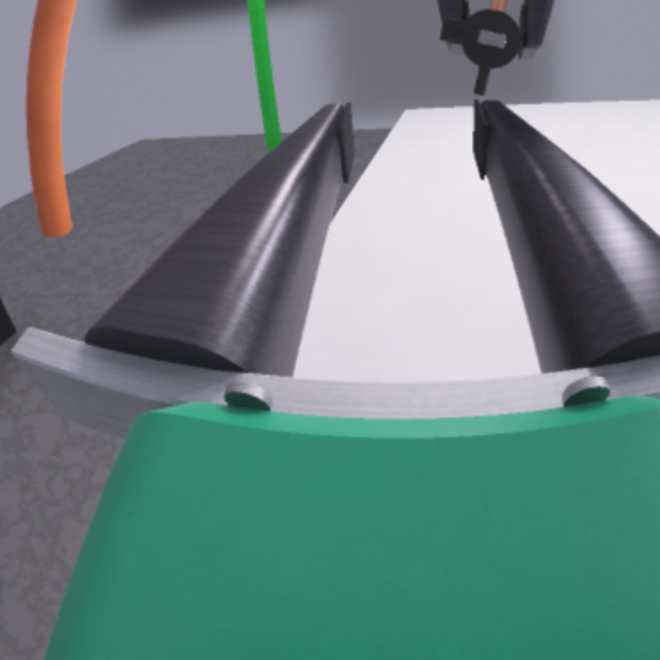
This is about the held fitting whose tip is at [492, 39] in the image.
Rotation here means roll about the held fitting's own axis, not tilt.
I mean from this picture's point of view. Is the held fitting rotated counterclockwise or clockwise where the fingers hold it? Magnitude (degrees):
9.8° clockwise
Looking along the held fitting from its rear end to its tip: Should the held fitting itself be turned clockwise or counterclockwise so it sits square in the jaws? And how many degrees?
9.8° clockwise
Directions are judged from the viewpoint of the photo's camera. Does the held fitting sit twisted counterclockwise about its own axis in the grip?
no
